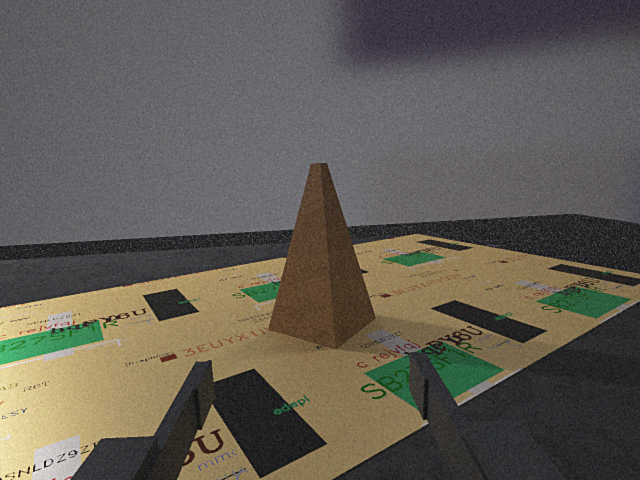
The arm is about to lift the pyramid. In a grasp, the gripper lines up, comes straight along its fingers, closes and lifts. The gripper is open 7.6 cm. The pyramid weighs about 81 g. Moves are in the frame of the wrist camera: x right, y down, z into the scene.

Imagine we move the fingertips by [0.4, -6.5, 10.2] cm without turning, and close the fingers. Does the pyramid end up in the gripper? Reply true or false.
false

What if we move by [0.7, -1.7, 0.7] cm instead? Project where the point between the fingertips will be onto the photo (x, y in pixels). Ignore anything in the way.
[330, 327]

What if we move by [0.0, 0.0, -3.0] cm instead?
[309, 408]

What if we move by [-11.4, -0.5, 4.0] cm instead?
[82, 335]
